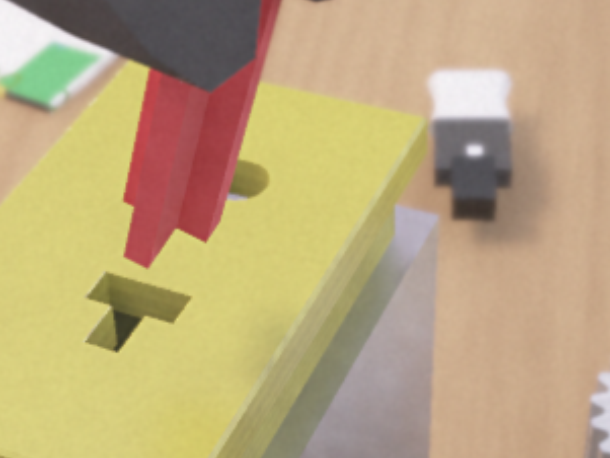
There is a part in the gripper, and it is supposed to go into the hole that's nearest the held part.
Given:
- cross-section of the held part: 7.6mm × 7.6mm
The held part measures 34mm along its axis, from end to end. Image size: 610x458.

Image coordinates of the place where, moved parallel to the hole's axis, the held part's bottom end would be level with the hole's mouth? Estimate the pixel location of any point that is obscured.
(168, 339)

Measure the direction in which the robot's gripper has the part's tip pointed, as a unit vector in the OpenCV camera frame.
[-0.13, 0.62, 0.77]

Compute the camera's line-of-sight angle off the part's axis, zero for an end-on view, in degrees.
39°

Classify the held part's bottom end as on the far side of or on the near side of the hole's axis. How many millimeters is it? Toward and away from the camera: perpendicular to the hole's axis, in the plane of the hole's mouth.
near side, 4 mm

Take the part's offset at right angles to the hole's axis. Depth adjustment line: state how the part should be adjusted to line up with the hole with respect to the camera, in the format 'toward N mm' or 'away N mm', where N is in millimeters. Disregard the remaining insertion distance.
away 4 mm

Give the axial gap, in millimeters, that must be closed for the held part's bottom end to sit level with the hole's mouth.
12 mm

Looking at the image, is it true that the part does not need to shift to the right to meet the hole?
Yes

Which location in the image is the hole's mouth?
(125, 314)

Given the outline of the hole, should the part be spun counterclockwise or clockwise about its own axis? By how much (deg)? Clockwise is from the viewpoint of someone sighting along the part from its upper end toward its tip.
clockwise, 1°

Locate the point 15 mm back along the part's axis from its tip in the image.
(186, 105)

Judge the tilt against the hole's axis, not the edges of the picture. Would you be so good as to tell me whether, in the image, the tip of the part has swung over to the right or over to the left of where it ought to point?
It has swung 12° over to the left.

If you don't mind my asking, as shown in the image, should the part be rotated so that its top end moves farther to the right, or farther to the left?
Its top end should move 12° farther to the left.

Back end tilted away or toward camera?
toward

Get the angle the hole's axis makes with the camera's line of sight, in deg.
47°

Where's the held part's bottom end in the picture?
(157, 233)

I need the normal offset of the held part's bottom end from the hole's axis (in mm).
5 mm
